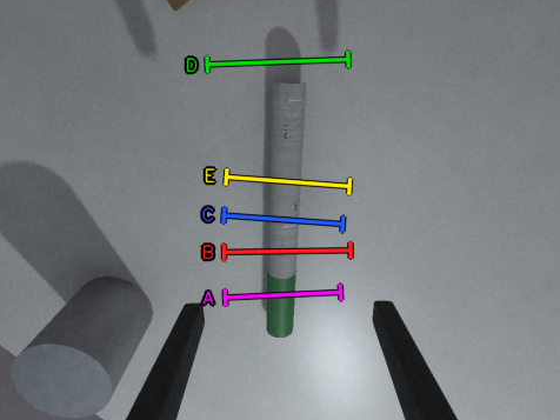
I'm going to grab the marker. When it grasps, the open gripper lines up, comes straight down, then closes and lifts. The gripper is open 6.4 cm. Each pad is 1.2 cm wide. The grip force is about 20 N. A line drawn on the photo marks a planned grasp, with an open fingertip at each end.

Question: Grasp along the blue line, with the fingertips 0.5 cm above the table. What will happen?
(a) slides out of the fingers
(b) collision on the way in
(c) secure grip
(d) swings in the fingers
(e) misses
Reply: c
